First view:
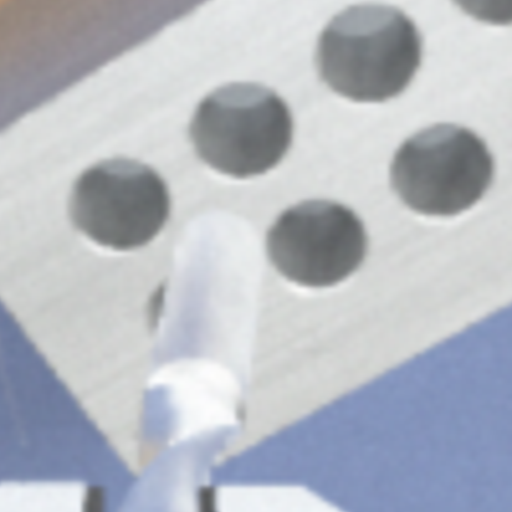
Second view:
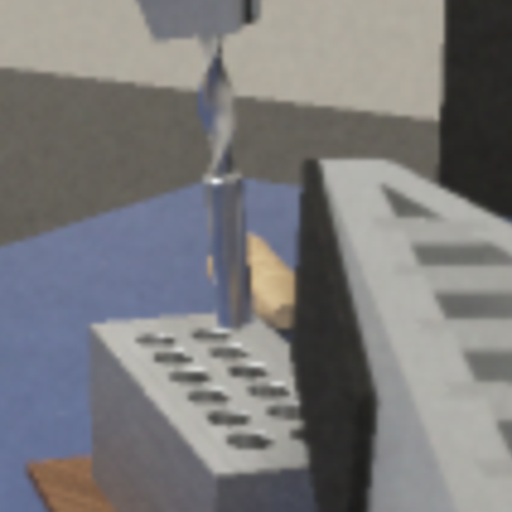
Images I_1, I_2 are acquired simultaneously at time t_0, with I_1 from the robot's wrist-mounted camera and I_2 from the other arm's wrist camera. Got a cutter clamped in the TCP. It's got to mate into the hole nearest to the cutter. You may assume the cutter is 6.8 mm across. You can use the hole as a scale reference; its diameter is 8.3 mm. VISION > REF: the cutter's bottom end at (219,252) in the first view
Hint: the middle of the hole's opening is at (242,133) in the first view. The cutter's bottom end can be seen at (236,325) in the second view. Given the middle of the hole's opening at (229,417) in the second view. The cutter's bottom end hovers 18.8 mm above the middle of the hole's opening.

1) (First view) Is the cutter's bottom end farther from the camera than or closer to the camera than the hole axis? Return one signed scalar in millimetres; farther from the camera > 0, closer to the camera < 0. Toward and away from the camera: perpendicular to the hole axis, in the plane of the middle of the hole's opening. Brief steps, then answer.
The first view: leading end at (219,252), hole at (242,133)
The second view: leading end at (236,325), hole at (229,417)
Let g be the gap along the axis, d the offset away from the first view's camera, and s the offset to the right in the first view
s ≈ -2.1 mm
In the first view it looks 8.7 mm out along the axis: 0.38 g + 0.92 d + 0.01 s = 8.7
In the second view it looks 16.8 mm out along the axis: 0.94 g - 0.07 d + 0.34 s = 16.8
Solving: g = 18.8 mm, d = 1.7 mm
Answer: 1.7
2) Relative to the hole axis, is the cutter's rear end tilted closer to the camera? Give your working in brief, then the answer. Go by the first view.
If it were straight, the cutter would be seen about 25° from end-on
It's seen about 21° from end-on
Its rear end leans 25 - 21 = 4° closer to the camera, so its leading end points farther from the camera
Answer: yes
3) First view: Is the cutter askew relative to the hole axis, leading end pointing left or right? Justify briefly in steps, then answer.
Leading end at (219,252)
30 mm back along its center line: (191,420)
If it were straight, that would be at (223,453)
The difference has a component of 31.0 px left
At about 15.46 px/mm, that's 31.0 / 15.46 = 2.0 mm
Its rear end leans asin(2.0 / 30) = 4° that way, so its leading end points right
Answer: right
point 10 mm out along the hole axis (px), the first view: (244,183)
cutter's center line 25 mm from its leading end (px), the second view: (224,193)
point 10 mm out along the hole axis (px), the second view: (229,366)
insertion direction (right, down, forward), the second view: [0.01, 0.96, 0.27]
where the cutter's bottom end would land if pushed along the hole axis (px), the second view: (235,422)
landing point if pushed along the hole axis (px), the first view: (217,153)
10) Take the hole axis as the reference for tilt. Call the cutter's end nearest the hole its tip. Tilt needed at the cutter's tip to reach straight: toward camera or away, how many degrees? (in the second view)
Toward, 3°
